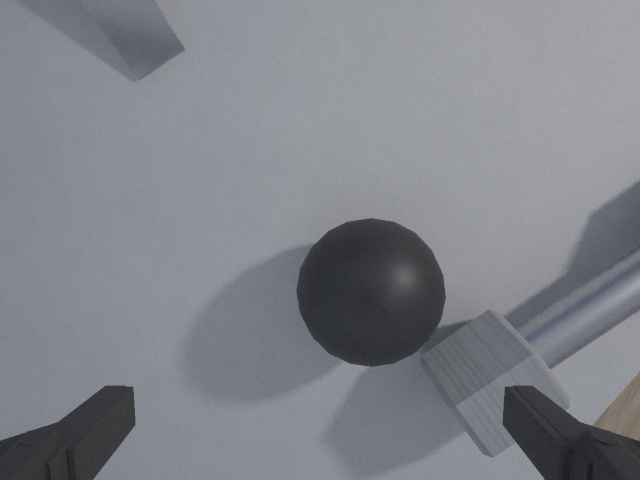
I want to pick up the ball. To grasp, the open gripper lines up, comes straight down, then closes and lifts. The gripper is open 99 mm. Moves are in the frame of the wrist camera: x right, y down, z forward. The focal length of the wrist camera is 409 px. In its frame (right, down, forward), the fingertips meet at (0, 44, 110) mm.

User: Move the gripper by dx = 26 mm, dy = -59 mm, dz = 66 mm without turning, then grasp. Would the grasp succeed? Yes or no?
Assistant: No

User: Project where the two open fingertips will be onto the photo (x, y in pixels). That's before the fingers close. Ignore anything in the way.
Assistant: (264, 205) and (493, 205)
